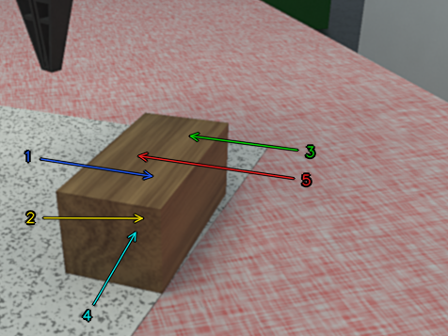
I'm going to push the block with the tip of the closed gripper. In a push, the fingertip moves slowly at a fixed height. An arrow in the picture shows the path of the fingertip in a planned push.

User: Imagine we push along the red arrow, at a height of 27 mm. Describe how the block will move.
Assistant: It slides, and turns counterclockwise by about 45° (seen from above).
